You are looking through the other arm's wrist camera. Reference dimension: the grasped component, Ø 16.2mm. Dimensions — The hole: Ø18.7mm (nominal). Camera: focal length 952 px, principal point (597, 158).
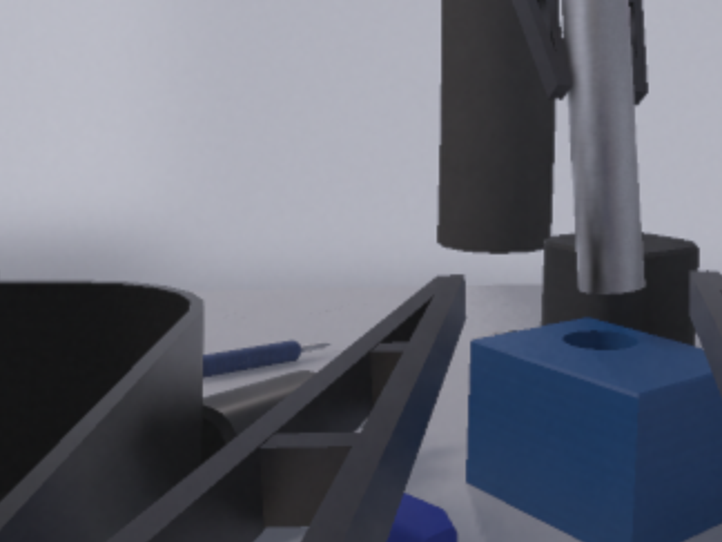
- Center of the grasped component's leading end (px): (611, 287)
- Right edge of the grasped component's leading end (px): (644, 285)
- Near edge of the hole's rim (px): (599, 350)
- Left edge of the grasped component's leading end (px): (578, 288)
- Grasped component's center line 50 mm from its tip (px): (599, 82)
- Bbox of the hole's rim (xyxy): [562, 330, 638, 350]
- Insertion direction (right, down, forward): [-0.04, 1.00, 0.06]
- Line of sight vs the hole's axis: 76°
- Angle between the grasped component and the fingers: 32°
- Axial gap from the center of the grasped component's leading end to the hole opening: 13 mm
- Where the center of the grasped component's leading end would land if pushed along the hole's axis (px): (609, 339)
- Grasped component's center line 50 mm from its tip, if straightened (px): (620, 82)
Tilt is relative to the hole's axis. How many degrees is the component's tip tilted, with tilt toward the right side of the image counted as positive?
6°
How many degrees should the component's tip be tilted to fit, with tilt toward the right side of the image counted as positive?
-6°
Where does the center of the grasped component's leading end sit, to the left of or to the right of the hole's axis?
Right
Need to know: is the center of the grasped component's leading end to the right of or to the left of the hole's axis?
Right
